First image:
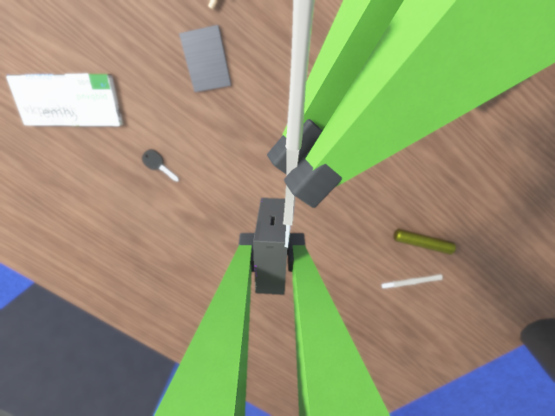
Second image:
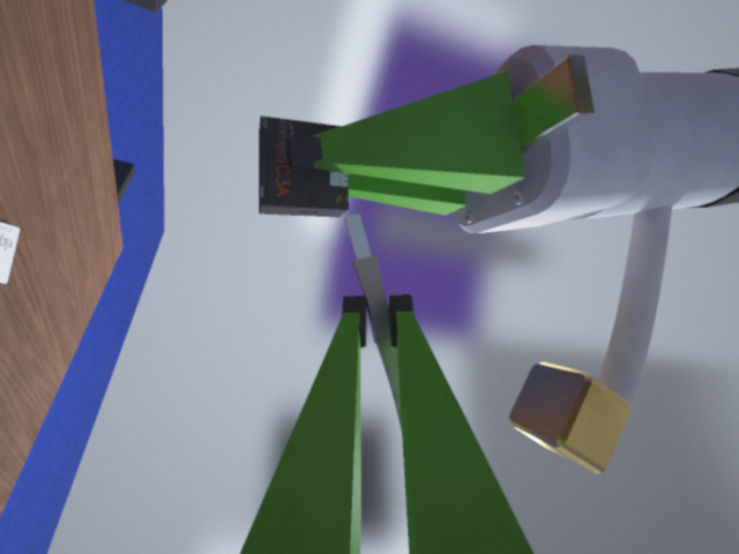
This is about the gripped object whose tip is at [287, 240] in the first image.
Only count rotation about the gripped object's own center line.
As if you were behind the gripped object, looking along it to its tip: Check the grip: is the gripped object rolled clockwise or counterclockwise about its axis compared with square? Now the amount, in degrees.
26° clockwise
